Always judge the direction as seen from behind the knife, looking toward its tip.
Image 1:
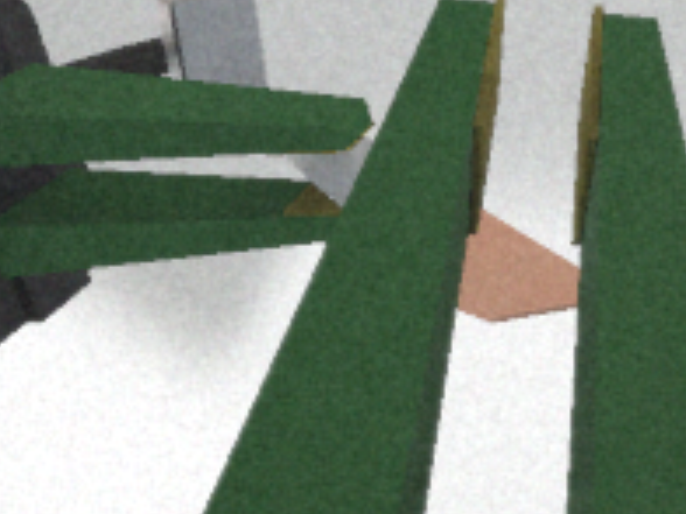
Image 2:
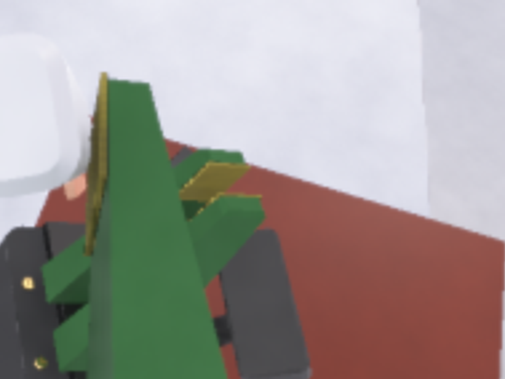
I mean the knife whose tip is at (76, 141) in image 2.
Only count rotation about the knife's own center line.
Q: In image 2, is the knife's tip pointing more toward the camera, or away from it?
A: away
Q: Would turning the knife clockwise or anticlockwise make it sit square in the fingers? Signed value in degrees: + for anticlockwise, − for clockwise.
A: -16
